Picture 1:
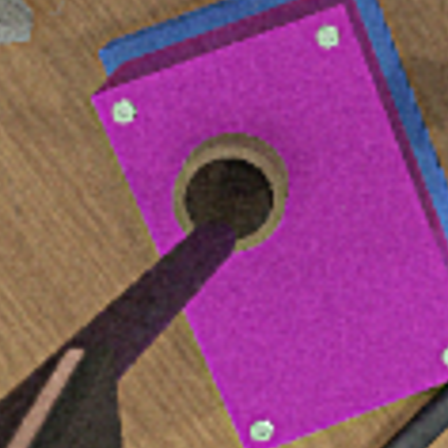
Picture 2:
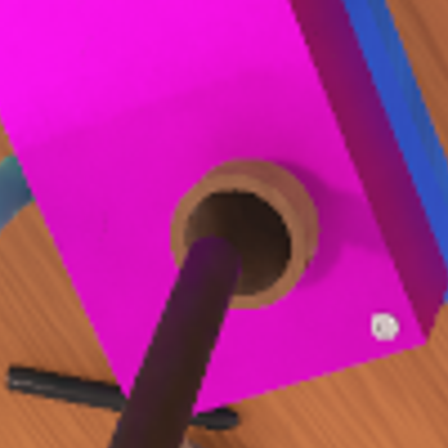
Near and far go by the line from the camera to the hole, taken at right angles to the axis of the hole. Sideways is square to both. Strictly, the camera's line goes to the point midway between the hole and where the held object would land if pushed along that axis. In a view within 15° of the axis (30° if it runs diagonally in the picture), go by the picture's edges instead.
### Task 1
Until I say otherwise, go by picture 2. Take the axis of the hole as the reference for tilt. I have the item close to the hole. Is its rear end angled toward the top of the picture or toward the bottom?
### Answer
Bottom
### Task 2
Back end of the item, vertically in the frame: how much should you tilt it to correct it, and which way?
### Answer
9.0°, up
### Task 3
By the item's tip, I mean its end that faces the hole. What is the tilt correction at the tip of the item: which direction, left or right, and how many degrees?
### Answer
Right, 4.5°
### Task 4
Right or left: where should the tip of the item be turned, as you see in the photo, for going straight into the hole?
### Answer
right
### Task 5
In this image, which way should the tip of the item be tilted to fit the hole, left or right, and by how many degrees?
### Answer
Right, 4.5 degrees
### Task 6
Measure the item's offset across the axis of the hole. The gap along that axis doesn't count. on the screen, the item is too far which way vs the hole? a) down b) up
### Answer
b
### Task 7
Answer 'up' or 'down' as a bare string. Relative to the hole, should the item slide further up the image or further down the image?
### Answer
down
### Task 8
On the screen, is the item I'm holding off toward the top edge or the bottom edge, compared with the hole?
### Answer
top
